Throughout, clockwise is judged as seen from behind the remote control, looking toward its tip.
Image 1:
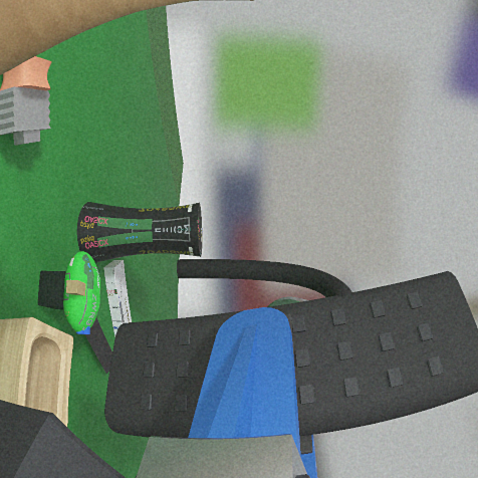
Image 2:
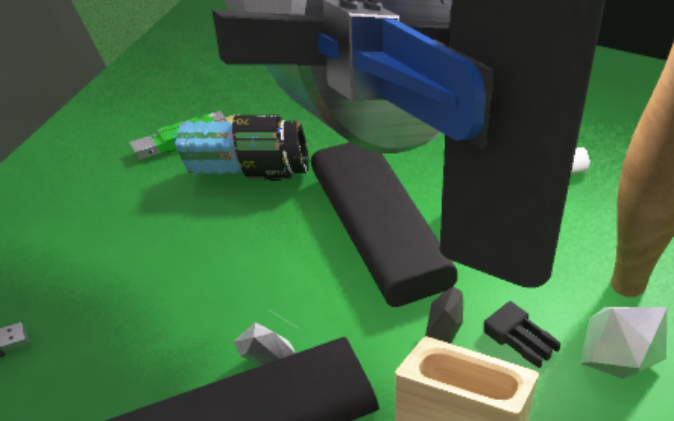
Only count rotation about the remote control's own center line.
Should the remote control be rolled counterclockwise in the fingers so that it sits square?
No
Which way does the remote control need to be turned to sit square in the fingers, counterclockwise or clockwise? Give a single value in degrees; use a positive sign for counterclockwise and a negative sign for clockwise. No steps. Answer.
-26
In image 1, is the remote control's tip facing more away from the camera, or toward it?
Away
